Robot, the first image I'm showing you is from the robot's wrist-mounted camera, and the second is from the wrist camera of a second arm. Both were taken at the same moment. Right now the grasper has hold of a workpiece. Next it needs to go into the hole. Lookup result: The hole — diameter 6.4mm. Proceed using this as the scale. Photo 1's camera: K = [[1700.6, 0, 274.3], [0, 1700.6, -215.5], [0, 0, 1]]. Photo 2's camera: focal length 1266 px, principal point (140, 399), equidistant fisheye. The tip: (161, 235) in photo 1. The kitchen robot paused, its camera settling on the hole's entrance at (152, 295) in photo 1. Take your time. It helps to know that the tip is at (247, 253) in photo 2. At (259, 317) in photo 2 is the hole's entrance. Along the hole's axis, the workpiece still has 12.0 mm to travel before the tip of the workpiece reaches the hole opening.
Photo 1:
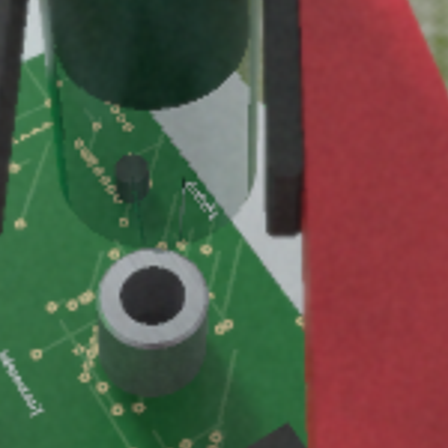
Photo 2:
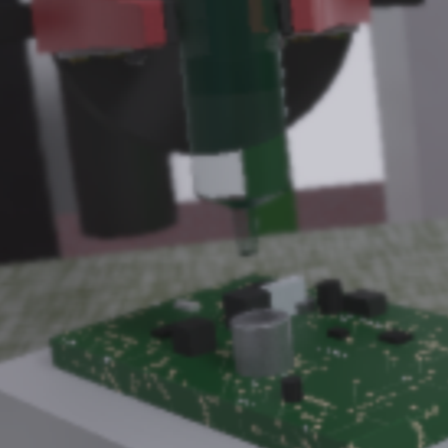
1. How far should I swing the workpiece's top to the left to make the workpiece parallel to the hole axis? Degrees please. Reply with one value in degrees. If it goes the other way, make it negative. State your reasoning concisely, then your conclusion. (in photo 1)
Tip at (161, 235)
30 mm back along its center line: (151, 29)
If it were straight, that would be at (164, 28)
The difference has a component of 13.0 px to the left
At about 12.48 px/mm, that's 13.0 / 12.48 = 1.0 mm
Its top leans asin(1.0 / 30) = 2° that way, so its tip points to the right
=> -2
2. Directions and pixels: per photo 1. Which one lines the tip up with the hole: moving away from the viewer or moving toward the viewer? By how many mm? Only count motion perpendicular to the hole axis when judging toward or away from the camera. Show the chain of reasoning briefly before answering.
Photo 1: tip at (161, 235), hole at (152, 295)
Photo 2: tip at (247, 253), hole at (259, 317)
Let g be the gap along the axis, d the offset away from photo 1's camera, and s the offset to the right in photo 1
s ≈ 0.7 mm
In photo 1 it looks 5.3 mm out along the axis: 0.51 g + 0.86 d = 5.3
In photo 2 it looks 11.8 mm out along the axis: 0.96 g - 0.29 d - 0.02 s = 11.8
Solving: g = 12.0 mm, d = -1.0 mm
=> away, 1.0 mm
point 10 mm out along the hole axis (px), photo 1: (153, 238)
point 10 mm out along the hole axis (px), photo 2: (253, 264)
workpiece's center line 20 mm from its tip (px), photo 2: (238, 144)
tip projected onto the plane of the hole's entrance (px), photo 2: (255, 316)
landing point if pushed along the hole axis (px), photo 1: (160, 304)
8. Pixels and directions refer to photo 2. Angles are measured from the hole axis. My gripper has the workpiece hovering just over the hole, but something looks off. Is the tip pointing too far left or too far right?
Too far left.
